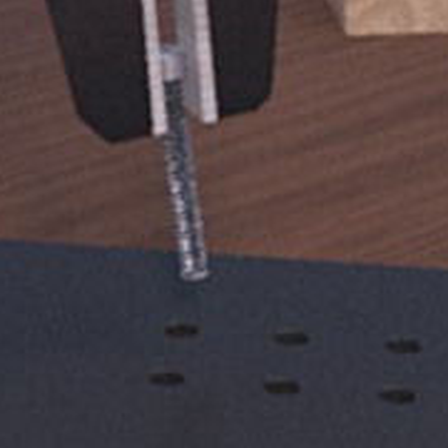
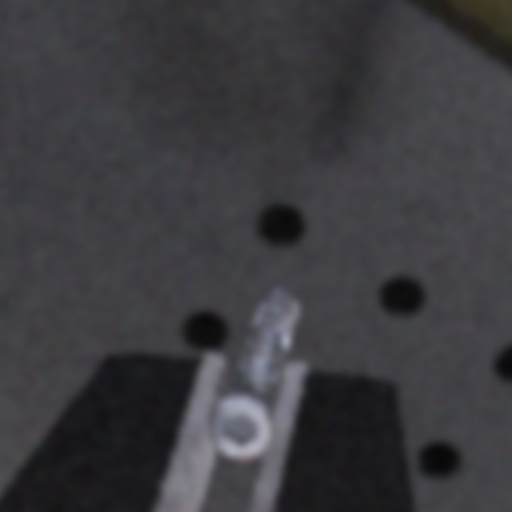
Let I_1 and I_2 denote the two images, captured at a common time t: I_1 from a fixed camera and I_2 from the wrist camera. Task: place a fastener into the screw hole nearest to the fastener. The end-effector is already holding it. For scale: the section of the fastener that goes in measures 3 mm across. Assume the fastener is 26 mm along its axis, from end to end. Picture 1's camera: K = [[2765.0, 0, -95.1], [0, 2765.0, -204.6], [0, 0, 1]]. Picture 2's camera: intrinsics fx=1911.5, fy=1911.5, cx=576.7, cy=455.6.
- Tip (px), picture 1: (195, 275)
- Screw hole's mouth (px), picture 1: (181, 329)
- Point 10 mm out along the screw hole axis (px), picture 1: (181, 247)
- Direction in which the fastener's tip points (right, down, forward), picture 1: [0.15, 0.98, 0.12]
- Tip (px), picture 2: (279, 307)
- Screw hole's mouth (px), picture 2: (281, 225)
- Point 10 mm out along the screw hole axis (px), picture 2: (277, 280)
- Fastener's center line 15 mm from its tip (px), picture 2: (258, 372)
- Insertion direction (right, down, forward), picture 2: [-0.10, -0.54, 0.83]
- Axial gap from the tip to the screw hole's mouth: 0.80 cm
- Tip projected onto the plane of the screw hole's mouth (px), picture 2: (281, 262)
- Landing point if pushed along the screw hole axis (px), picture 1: (195, 341)
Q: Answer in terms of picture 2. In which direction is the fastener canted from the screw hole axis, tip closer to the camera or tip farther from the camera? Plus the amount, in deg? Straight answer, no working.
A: 9° farther
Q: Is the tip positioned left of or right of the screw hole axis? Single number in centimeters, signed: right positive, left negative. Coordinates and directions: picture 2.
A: +0.02
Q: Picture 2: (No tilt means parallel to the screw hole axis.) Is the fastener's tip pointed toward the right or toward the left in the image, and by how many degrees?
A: Toward the right, 5°
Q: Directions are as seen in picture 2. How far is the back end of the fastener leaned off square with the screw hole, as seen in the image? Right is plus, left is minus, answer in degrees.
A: -5°
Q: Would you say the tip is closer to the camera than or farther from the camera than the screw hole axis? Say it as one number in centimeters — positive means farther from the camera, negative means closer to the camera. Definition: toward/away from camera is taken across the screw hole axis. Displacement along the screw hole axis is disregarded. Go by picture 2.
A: +0.35
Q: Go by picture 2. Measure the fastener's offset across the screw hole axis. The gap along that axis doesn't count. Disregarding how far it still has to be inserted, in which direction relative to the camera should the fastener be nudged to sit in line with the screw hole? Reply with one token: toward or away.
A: toward
